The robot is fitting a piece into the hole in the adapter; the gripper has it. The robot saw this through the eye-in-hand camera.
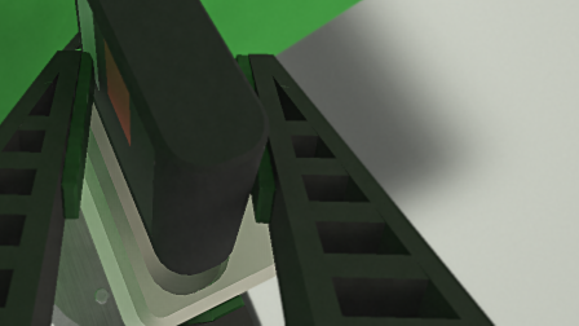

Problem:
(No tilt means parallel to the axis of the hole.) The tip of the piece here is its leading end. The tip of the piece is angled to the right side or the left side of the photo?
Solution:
It is angled to the right side.
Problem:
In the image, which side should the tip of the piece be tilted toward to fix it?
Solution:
Left
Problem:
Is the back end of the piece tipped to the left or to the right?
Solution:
left
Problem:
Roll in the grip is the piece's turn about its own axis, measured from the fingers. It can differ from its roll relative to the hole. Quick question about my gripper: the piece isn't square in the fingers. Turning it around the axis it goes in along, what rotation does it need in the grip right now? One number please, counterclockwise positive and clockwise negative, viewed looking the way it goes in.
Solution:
-23°
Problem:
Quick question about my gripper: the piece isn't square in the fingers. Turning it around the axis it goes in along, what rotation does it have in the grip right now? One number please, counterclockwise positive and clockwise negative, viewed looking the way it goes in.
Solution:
23°
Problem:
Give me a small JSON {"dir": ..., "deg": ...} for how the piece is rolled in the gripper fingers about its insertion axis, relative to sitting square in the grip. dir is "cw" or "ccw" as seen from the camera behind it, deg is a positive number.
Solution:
{"dir": "ccw", "deg": 23}
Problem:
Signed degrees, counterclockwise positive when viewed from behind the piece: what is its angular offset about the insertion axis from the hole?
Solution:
-2
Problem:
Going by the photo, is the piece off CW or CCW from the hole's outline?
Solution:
It's off 2° CW.
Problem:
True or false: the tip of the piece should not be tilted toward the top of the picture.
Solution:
False
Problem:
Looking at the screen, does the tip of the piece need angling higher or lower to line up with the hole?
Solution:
Higher
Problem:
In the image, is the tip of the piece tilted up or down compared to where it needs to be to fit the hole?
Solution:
down
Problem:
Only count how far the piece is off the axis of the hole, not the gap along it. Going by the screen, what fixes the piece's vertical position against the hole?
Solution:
Bring it lower
